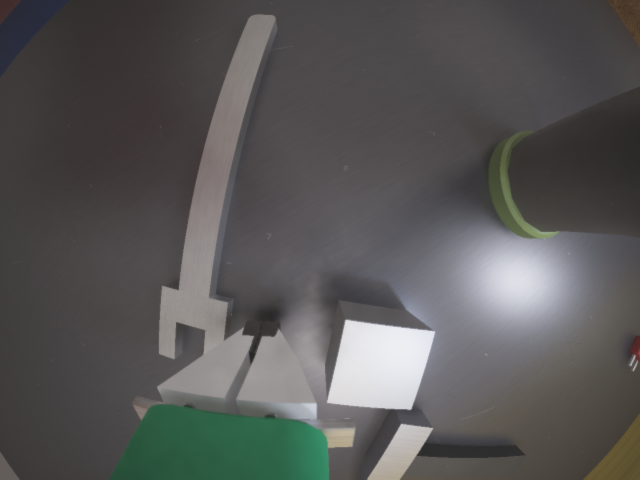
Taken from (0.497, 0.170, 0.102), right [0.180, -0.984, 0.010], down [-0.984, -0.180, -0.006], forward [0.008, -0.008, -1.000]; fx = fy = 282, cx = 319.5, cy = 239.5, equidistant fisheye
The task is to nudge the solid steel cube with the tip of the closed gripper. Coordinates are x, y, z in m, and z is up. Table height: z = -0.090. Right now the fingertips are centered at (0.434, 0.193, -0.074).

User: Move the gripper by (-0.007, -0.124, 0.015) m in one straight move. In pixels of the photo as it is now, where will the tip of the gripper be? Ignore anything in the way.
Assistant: (446, 371)

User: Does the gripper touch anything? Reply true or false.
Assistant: true

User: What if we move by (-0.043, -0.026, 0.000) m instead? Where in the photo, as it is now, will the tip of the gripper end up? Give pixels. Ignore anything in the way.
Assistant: (293, 392)
